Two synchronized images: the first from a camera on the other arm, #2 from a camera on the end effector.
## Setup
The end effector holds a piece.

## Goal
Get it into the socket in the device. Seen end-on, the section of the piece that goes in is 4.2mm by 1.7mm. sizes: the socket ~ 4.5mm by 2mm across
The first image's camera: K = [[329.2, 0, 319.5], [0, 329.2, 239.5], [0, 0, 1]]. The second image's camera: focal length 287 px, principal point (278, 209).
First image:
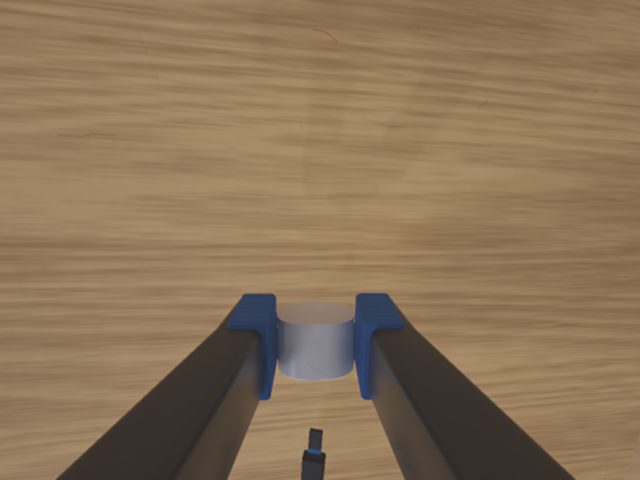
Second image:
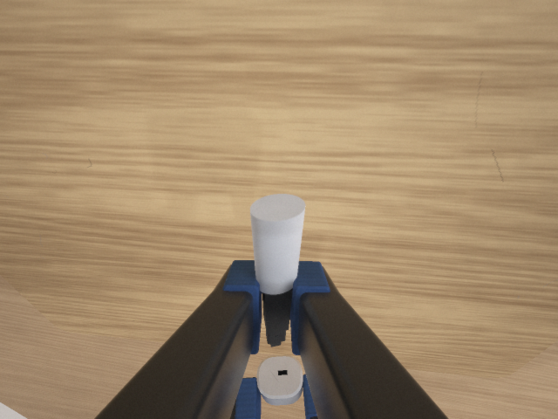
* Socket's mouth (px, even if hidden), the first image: (310, 363)
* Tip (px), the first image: (316, 430)
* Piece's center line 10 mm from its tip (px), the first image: (313, 459)
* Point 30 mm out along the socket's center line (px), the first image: (311, 456)
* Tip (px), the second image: (275, 344)
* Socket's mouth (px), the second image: (282, 372)
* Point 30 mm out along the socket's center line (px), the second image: (279, 351)
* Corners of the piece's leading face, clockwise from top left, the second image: (270, 343), (280, 340), (280, 345), (270, 347)
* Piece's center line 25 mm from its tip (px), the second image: (275, 320)
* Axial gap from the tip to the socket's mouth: 25.0 mm
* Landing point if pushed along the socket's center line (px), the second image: (278, 362)
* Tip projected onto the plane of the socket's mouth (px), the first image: (316, 355)
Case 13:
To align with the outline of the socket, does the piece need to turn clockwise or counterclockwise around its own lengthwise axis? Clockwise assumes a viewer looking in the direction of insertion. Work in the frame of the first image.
Clockwise
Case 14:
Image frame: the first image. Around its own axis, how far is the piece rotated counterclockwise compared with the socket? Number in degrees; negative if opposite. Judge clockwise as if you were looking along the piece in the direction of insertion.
9
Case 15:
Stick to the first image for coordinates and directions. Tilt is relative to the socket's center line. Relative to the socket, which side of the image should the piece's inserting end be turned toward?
Left
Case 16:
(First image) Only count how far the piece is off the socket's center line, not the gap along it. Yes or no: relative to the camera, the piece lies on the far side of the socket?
Yes
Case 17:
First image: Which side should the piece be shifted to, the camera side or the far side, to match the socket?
The camera side, 4.6 mm.
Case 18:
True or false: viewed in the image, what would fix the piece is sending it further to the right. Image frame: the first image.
False
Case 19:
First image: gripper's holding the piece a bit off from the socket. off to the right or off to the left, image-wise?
to the right
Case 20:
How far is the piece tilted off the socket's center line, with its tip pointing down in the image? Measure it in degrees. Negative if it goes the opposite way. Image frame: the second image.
-1
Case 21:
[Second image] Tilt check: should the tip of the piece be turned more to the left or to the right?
right
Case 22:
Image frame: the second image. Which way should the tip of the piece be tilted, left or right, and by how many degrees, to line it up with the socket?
Right, 4 degrees
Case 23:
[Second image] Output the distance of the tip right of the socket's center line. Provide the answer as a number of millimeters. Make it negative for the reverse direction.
-1.8
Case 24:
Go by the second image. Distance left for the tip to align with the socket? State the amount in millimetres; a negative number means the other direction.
-1.8
